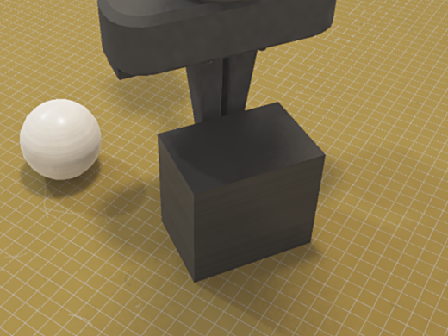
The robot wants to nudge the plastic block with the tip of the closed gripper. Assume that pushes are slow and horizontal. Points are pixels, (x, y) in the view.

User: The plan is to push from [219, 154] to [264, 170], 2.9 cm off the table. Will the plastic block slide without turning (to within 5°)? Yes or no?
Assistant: No
